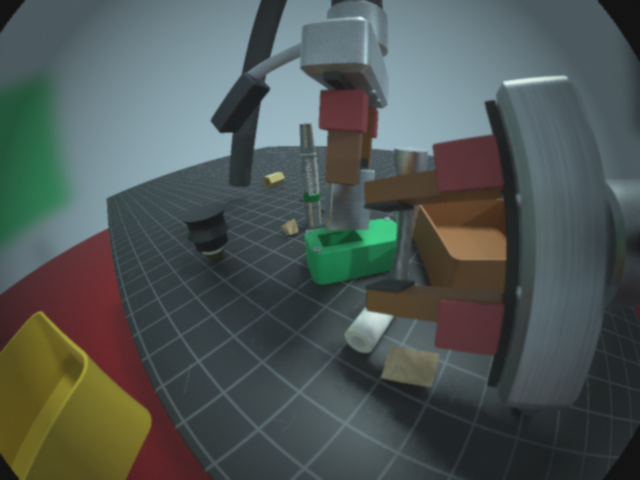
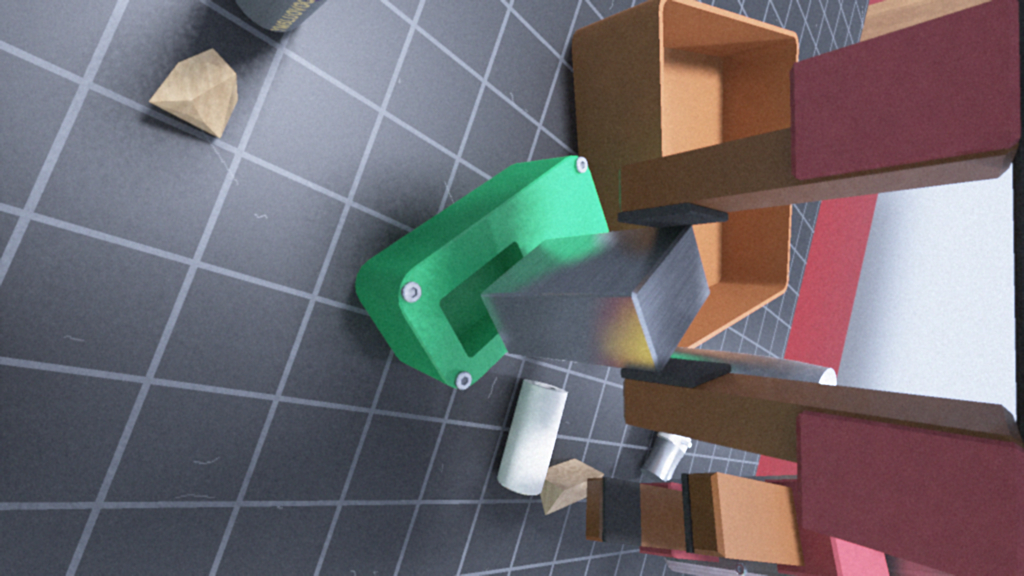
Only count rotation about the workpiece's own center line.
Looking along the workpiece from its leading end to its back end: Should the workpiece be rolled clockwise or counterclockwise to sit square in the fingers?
Counterclockwise
